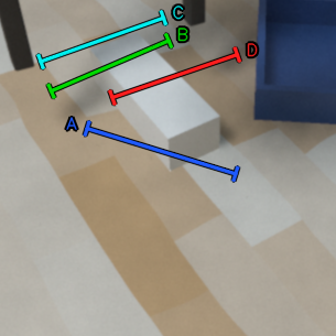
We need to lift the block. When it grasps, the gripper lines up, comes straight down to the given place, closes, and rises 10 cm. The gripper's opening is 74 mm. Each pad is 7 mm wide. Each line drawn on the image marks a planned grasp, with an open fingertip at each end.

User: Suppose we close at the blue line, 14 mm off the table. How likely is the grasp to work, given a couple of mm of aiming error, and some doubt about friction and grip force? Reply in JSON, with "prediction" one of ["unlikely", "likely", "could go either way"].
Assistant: {"prediction": "unlikely"}
